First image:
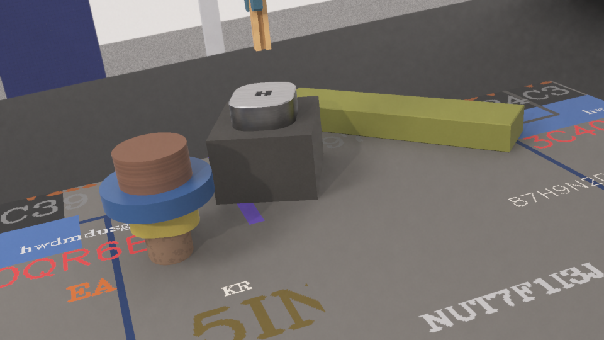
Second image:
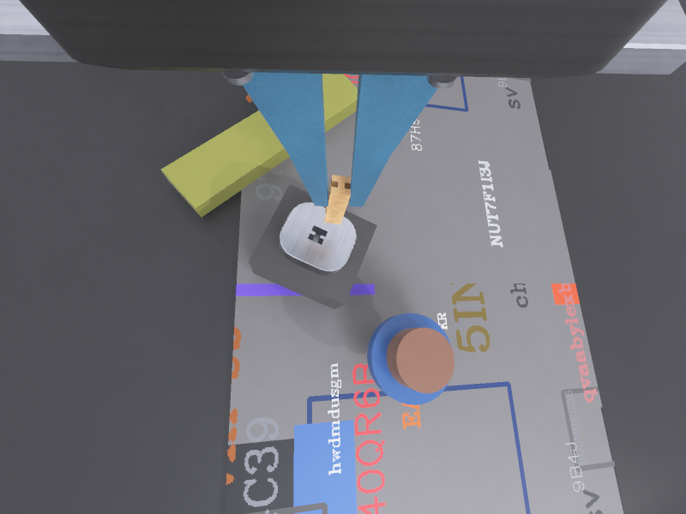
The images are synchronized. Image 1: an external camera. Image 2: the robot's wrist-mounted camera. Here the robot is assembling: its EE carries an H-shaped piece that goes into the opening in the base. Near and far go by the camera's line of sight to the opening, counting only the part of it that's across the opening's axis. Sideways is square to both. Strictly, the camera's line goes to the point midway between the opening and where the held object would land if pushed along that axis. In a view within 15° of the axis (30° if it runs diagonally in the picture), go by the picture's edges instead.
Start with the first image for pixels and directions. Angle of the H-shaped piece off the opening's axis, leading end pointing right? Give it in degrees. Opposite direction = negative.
-0.6
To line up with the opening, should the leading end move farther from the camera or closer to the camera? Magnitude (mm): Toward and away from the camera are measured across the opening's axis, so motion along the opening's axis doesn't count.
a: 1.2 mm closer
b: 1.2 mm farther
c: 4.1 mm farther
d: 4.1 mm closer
c
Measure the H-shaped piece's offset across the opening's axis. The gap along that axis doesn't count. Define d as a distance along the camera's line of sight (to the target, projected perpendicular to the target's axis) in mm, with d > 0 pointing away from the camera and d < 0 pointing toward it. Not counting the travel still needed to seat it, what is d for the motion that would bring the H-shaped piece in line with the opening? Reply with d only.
4.1
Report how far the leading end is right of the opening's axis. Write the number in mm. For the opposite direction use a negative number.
2.6
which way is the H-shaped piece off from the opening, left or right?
right
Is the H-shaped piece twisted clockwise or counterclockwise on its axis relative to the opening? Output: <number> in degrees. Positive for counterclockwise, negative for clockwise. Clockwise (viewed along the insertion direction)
17.8
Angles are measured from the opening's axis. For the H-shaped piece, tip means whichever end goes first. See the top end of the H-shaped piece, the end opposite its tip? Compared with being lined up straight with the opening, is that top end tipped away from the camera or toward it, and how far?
Away from the camera, 3.7 degrees.
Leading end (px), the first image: (262, 48)
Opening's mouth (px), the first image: (263, 93)
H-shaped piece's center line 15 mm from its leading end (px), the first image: (259, 20)
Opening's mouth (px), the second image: (317, 234)
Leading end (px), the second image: (333, 216)
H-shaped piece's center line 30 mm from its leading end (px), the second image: (341, 186)
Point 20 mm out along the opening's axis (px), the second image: (322, 222)
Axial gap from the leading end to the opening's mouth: 25.6 mm
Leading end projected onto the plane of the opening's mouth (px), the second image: (325, 232)
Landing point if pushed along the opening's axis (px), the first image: (268, 94)
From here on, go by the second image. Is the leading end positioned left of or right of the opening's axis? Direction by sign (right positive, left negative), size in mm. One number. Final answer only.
3.7
